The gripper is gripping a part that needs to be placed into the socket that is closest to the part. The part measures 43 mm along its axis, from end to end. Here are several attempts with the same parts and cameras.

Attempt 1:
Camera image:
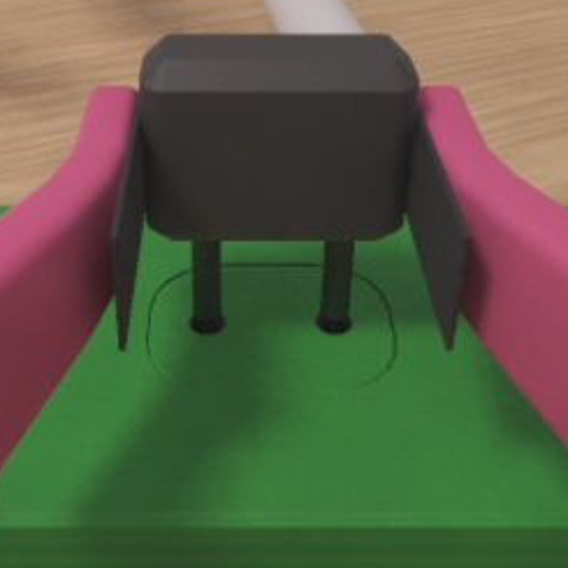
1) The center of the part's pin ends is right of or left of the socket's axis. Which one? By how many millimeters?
0.0 mm

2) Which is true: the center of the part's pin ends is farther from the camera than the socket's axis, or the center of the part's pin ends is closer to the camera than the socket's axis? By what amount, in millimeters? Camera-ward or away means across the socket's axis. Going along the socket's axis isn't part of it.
0.0 mm

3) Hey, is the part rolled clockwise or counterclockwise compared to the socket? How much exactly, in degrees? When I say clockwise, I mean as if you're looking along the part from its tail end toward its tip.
0°

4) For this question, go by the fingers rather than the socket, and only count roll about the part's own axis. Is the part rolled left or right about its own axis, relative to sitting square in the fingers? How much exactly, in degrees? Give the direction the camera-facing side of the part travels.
0°

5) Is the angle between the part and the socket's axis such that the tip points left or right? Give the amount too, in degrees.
0°
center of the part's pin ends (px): (270, 313)

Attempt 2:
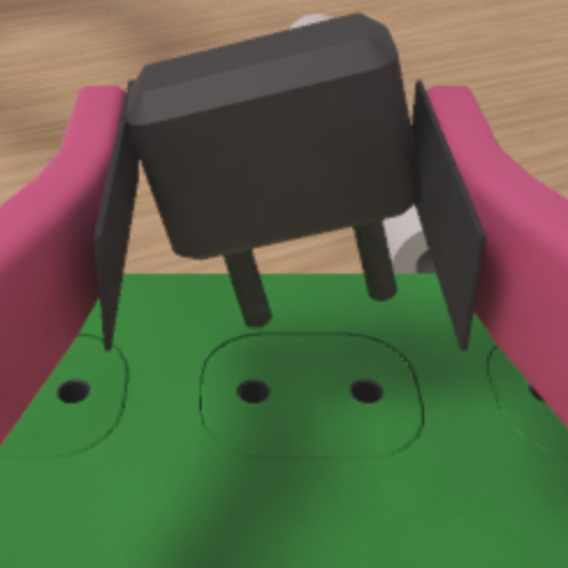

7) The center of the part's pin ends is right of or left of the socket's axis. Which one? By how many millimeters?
0.9 mm right

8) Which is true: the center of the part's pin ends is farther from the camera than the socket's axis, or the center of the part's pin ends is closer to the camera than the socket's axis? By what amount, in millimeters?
6.1 mm closer

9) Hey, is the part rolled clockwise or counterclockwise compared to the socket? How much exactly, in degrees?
1° counterclockwise

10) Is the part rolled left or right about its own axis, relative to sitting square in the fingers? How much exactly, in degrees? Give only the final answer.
2° right

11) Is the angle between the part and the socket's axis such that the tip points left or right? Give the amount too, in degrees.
14° right
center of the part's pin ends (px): (320, 307)

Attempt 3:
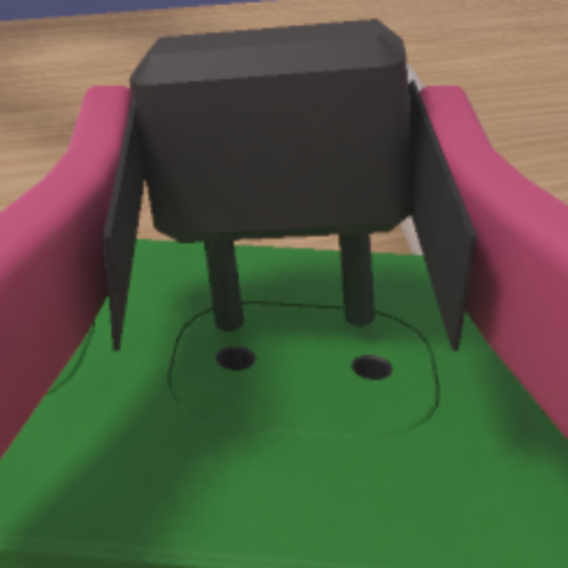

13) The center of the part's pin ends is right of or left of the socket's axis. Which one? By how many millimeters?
1.5 mm left

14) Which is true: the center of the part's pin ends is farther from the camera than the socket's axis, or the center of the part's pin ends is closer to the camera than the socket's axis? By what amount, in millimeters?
6.8 mm farther

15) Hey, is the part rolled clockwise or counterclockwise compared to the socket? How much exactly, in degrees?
1° clockwise

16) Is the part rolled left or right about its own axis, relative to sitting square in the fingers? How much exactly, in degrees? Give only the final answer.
6° left

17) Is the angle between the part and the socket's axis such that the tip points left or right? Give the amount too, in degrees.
7° right
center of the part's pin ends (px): (294, 322)

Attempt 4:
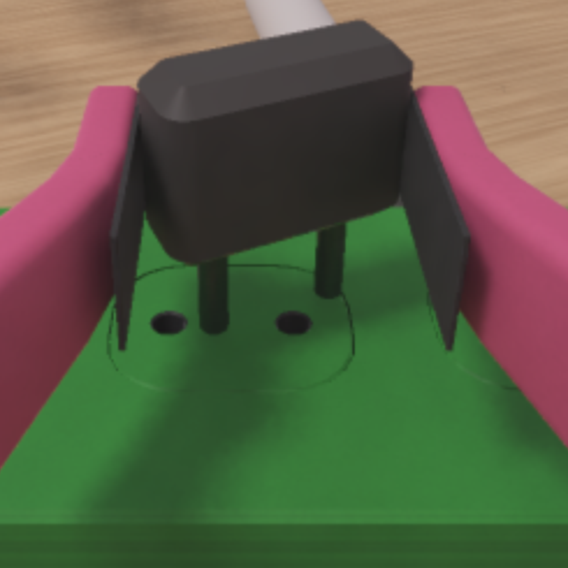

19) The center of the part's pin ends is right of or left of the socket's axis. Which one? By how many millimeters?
6.2 mm right

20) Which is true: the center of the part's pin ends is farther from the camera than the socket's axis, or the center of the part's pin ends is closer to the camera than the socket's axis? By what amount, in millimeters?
0.3 mm farther

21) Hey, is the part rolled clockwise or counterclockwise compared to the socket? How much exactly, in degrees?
24° counterclockwise

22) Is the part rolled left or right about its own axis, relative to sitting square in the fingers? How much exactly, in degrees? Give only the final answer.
24° right

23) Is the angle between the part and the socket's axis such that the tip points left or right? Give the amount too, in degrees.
0°
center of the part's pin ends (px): (272, 309)

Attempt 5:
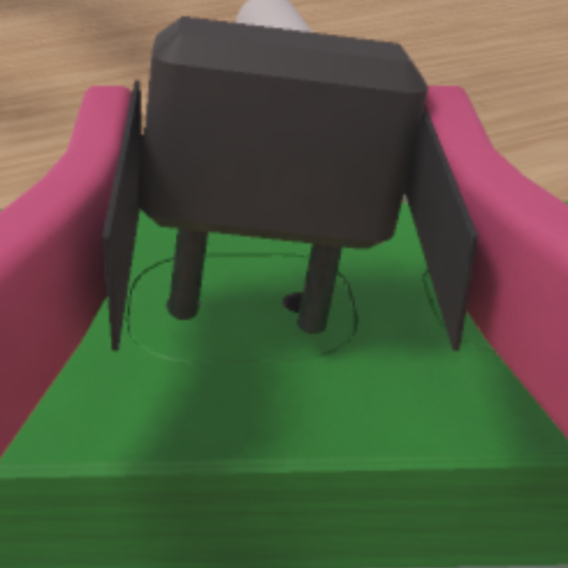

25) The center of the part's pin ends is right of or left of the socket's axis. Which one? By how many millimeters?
0.9 mm right

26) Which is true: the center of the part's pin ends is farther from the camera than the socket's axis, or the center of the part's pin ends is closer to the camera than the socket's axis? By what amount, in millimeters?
13.8 mm closer

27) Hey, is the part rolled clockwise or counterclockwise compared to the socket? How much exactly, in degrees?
2° clockwise

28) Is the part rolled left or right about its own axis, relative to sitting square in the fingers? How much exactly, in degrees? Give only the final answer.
0°

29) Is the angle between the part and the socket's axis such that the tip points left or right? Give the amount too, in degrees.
7° left
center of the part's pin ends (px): (246, 320)
